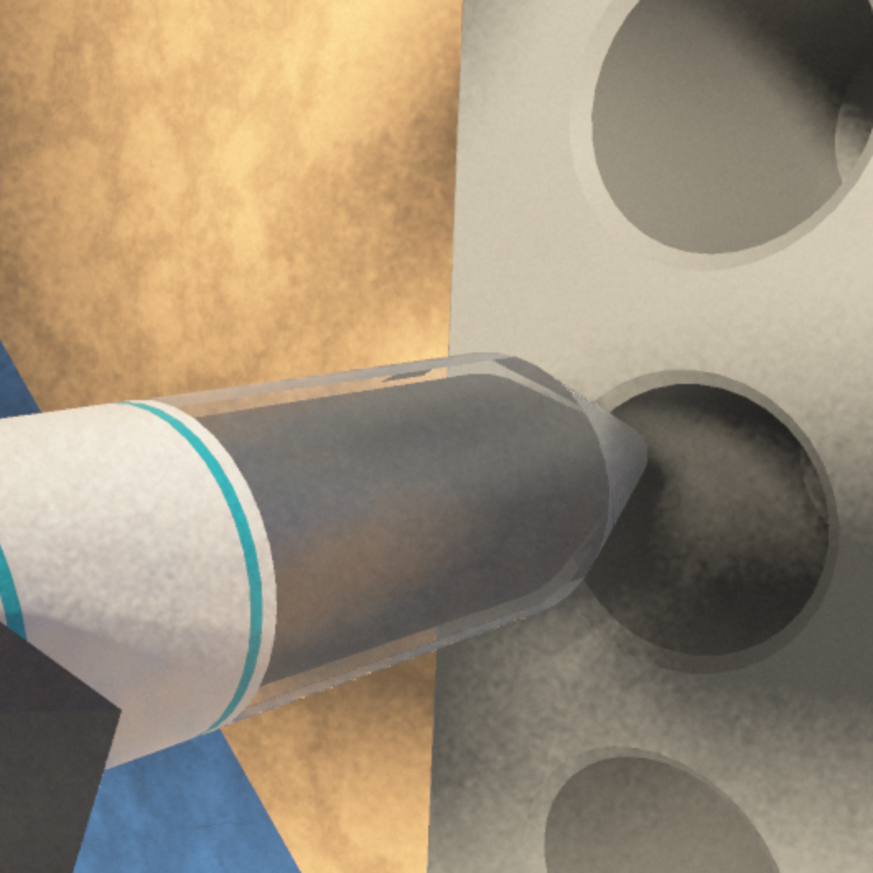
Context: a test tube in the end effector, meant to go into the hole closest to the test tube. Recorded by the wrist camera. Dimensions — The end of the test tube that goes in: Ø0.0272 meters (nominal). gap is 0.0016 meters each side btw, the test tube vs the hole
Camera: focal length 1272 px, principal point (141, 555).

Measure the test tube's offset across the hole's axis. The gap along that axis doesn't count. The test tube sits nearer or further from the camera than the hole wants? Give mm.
Further, 5 mm.
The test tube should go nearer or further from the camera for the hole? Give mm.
Nearer, 5 mm.
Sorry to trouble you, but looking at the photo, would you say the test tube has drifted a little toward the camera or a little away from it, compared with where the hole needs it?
away
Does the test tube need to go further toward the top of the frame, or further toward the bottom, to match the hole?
Further toward the bottom
